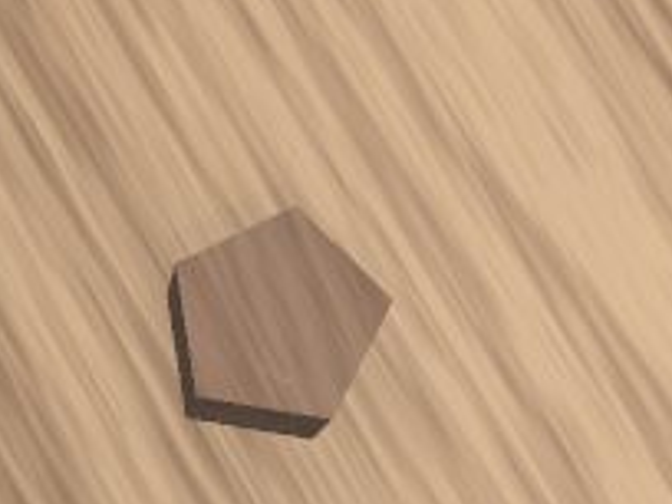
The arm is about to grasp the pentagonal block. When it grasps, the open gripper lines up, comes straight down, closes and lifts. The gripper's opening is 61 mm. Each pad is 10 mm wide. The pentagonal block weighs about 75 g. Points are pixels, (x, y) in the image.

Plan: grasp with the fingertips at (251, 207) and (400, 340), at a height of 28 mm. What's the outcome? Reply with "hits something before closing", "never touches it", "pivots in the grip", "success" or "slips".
success
